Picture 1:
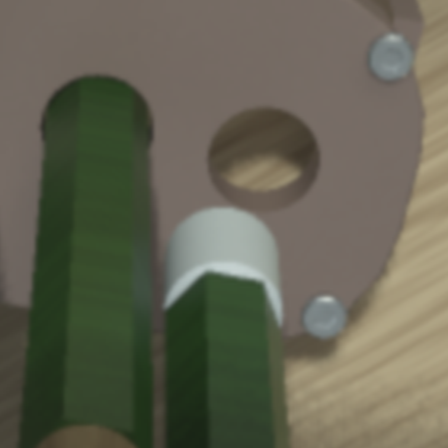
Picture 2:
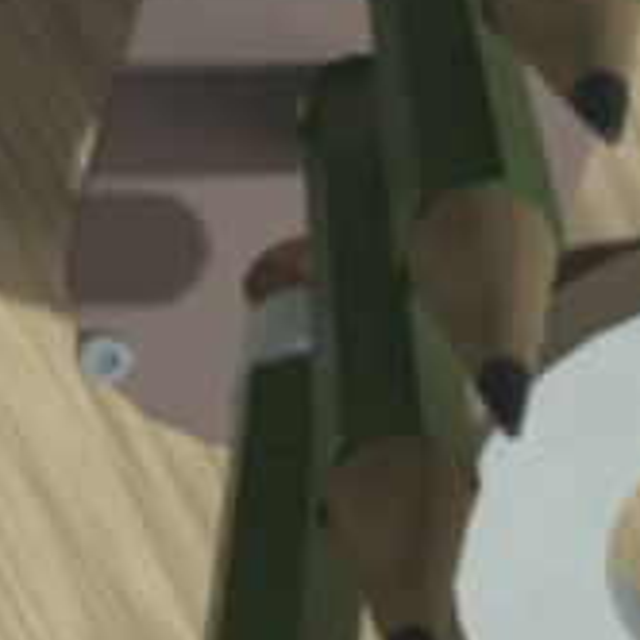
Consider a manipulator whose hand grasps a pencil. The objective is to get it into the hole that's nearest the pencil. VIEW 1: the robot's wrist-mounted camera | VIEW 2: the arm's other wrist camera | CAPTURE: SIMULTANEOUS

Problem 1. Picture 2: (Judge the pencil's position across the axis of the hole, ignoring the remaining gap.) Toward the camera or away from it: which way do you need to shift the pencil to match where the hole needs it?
Away
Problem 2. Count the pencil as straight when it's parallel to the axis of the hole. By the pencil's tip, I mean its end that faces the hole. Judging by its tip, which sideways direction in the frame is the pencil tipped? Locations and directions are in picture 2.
Right
